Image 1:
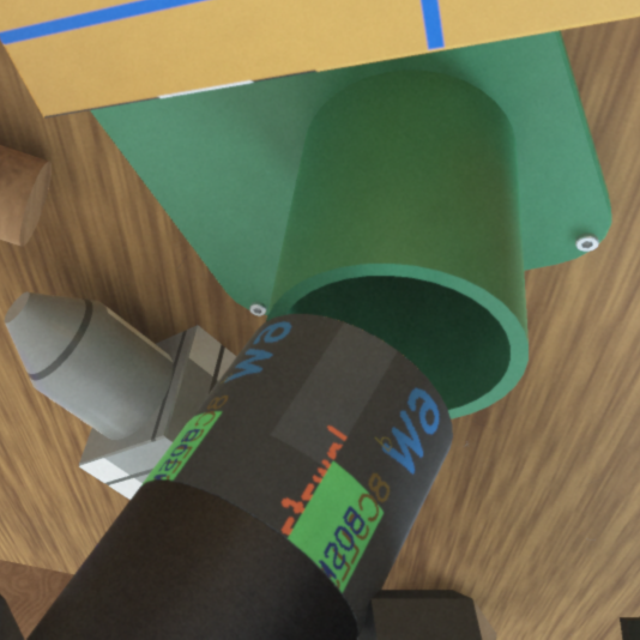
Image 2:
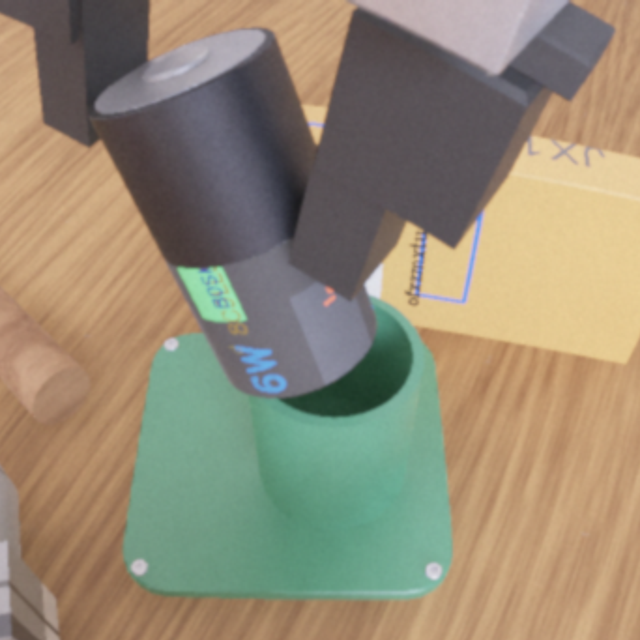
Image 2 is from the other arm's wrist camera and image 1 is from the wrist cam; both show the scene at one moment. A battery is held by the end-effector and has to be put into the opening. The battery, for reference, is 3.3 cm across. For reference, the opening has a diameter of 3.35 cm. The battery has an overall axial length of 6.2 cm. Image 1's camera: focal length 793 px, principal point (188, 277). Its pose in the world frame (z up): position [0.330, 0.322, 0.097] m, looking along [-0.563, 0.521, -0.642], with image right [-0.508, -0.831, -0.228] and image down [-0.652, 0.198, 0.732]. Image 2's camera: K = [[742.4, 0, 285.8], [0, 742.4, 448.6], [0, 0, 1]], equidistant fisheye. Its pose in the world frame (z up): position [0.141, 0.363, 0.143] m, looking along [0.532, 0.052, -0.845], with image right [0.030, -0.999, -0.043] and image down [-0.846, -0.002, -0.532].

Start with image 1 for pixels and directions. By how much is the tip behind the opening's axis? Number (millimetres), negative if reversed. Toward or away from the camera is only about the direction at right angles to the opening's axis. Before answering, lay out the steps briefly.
Image 1: tip at (345, 394), opening at (390, 351)
Image 2: tip at (298, 341), opening at (334, 352)
Let g be the gap along the axis, d the offset away from image 1's camera, and s the offset to the right in image 1
s ≈ -5.8 mm
In image 1 it looks 7.0 mm out along the axis: 0.79 g + 0.61 d + 0.02 s = 7.0
In image 2 it looks 2.2 mm out along the axis: 0.64 g - 0.7 d - 0.31 s = 2.2
Solving: g = 5.5 mm, d = 4.5 mm
Final answer: 4.5
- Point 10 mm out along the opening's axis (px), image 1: (385, 407)
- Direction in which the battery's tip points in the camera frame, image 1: [0.55, -0.63, 0.55]
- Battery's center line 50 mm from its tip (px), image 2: (203, 124)
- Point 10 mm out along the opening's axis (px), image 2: (334, 320)
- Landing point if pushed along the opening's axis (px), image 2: (299, 358)
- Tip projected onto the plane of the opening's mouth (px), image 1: (349, 364)
